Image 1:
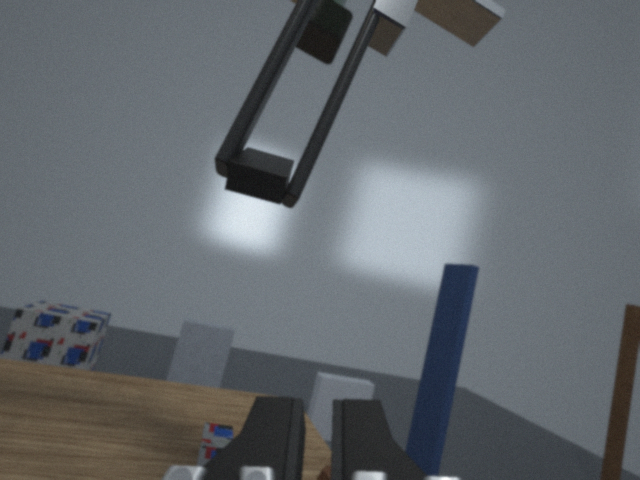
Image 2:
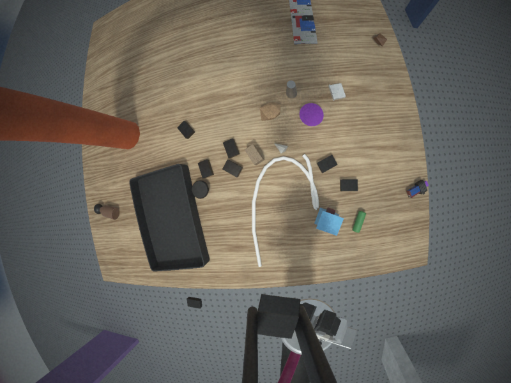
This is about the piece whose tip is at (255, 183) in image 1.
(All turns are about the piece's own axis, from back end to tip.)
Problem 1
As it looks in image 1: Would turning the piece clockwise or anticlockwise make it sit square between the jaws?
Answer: clockwise

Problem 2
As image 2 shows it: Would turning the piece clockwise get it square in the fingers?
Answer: no

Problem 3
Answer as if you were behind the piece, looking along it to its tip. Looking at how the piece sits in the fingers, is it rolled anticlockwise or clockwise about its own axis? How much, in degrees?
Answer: 11° clockwise

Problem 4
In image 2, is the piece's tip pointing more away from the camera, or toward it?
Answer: away

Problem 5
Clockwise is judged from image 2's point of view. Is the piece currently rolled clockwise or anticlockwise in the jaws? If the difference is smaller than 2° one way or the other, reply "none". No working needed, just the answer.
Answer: clockwise
